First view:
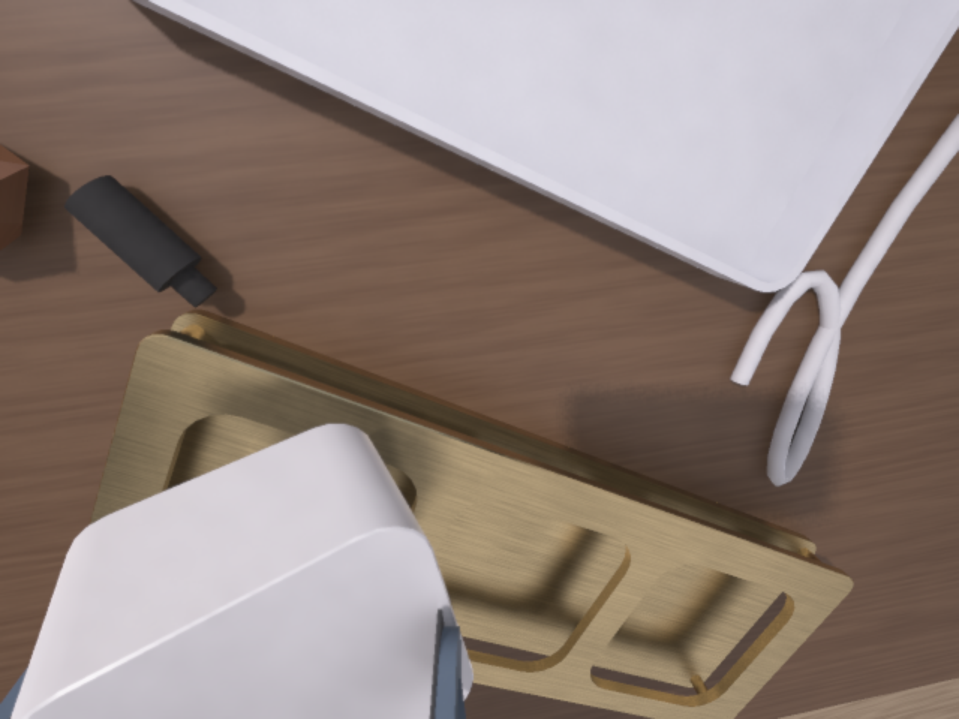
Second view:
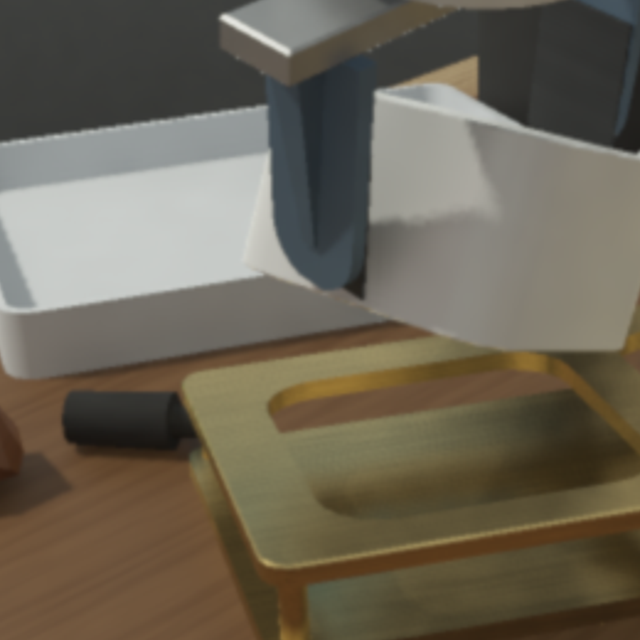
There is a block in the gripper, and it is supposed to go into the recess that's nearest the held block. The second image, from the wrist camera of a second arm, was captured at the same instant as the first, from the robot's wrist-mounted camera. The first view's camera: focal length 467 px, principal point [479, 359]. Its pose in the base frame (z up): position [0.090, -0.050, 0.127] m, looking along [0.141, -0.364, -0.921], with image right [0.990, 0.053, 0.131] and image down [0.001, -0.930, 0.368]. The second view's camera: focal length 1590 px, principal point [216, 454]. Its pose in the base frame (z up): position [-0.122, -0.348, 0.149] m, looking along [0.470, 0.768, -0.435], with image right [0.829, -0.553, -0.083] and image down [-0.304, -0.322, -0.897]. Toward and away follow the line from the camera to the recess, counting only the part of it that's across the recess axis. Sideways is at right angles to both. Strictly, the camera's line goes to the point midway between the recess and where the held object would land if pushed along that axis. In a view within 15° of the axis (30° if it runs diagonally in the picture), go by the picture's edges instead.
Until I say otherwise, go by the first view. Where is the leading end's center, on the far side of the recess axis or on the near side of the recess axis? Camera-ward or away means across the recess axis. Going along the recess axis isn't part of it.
near side
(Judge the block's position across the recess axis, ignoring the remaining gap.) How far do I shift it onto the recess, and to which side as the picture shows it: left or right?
1 mm to the left
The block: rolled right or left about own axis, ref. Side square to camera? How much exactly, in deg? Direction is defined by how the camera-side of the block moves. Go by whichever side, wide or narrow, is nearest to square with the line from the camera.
14° left
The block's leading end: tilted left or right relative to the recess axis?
left
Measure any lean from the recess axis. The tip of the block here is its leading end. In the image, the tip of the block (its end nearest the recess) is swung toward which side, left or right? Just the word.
left
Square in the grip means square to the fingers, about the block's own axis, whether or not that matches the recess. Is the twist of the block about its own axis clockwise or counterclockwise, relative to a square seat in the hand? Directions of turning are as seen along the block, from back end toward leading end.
counterclockwise
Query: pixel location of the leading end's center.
[274, 564]
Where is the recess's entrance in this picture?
[280, 533]
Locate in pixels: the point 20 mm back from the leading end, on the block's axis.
[287, 639]
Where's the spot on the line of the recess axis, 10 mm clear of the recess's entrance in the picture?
[270, 562]
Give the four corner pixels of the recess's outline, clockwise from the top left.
[190, 400], [431, 478], [349, 635], [130, 589]
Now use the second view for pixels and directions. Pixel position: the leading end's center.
[434, 305]
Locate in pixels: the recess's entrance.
[450, 427]
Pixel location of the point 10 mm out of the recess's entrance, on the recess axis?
[449, 378]
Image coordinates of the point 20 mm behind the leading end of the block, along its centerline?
[462, 200]
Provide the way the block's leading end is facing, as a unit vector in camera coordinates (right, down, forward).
[-0.22, 0.94, 0.25]
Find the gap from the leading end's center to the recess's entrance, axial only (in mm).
20
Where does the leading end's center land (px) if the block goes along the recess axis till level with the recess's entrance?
[436, 405]
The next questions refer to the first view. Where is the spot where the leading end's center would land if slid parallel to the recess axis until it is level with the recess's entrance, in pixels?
[295, 505]
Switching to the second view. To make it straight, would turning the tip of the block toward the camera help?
No
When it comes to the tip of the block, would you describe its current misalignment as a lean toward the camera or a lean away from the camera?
Toward
